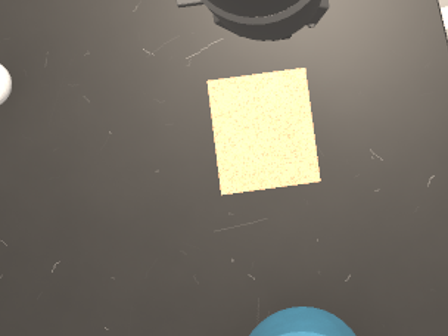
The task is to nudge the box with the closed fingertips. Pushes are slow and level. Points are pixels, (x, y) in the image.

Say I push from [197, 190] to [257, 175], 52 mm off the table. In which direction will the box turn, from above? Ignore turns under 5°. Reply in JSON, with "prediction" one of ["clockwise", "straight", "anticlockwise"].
{"prediction": "anticlockwise"}
